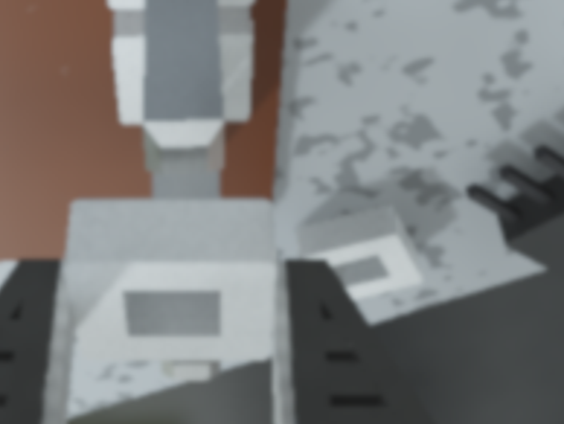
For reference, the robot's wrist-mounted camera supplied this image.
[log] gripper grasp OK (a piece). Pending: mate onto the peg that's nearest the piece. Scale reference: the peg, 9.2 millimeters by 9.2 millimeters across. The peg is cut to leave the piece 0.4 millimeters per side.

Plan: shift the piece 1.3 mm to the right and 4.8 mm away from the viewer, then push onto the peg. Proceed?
Not yet. That move goes the wrong way. Tilt the piece's back end 2 degrees to the right, pivoting on its leading end. Shift the piece 1.3 mm to the right and 4.8 mm toward the viewer. Then slide it straight on.
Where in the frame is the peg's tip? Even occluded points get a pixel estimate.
(184, 160)
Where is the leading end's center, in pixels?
(174, 251)
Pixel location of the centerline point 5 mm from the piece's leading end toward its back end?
(173, 292)
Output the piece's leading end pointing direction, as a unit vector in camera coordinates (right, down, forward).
[0.00, -0.70, 0.72]
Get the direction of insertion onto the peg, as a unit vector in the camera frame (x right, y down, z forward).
[-0.04, -0.70, 0.72]
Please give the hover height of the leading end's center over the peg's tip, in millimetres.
8.8 mm
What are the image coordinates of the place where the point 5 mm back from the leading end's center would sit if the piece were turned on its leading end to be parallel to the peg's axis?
(175, 292)
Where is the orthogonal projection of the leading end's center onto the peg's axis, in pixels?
(186, 227)
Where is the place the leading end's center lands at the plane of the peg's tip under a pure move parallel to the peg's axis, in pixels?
(173, 184)
